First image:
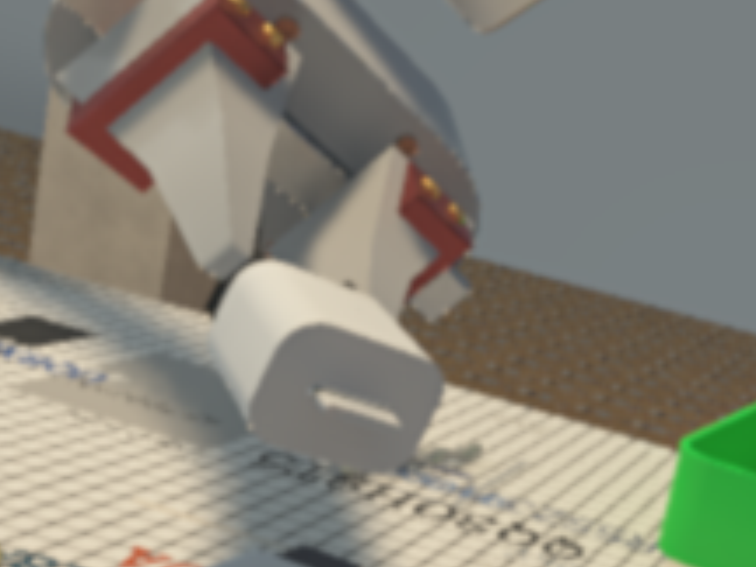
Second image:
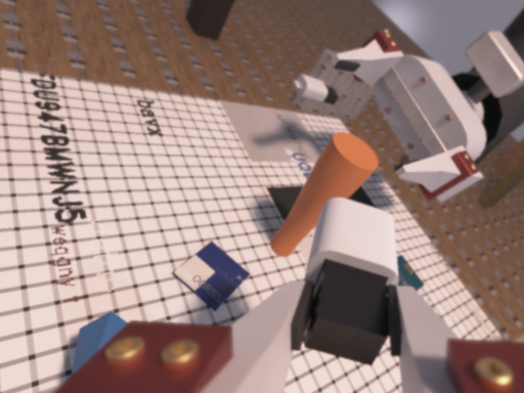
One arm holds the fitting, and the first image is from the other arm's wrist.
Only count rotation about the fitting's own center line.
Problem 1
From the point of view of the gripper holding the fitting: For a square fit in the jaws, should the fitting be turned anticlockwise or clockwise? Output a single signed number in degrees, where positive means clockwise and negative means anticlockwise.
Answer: -18

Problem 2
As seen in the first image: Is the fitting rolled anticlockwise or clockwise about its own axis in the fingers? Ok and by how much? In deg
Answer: 18° anticlockwise

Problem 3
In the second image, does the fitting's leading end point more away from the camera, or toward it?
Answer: Away

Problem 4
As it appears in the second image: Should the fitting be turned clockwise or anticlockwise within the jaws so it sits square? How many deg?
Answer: 18° anticlockwise
